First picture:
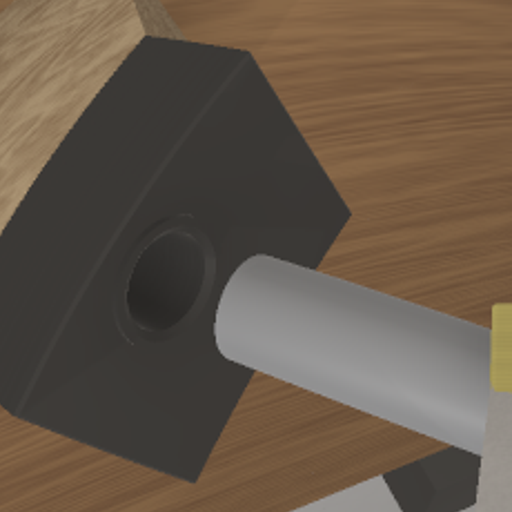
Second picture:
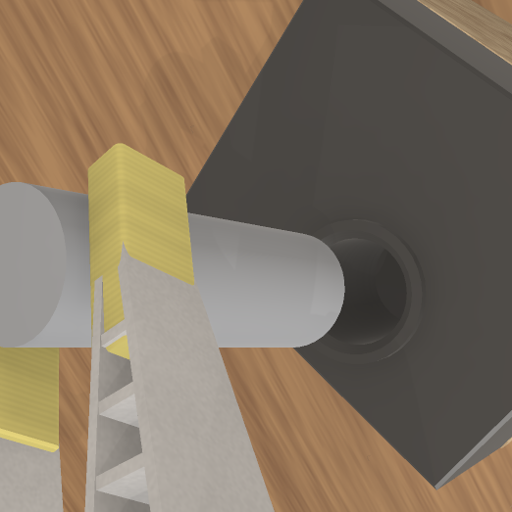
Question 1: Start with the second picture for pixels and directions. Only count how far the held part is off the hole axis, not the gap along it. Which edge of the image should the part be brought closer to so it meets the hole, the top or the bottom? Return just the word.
bottom
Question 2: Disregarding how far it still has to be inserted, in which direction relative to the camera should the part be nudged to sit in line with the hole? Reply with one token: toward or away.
toward
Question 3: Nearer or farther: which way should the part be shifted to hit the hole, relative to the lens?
Nearer
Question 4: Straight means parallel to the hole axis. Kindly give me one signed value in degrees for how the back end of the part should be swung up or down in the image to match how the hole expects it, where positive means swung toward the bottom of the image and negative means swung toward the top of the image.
+8°
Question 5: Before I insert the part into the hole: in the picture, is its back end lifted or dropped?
Lifted
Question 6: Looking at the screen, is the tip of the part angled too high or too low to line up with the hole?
Too low
